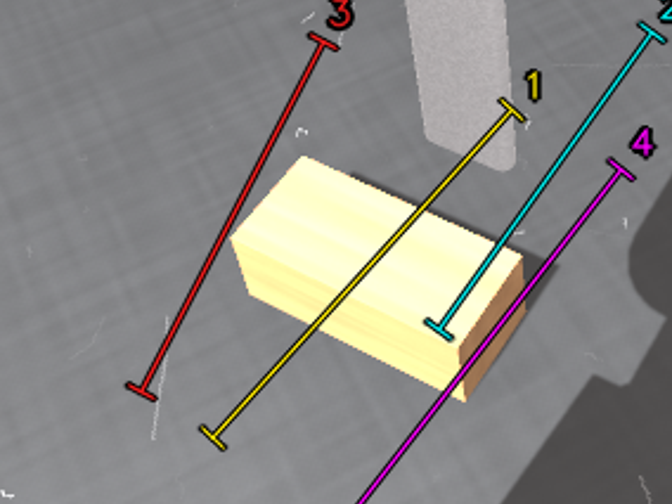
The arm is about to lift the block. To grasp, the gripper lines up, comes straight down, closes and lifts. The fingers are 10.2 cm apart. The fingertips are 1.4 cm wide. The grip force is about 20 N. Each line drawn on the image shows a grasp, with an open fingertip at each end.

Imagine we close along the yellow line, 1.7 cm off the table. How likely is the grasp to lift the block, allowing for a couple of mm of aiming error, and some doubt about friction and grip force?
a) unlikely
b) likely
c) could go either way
b
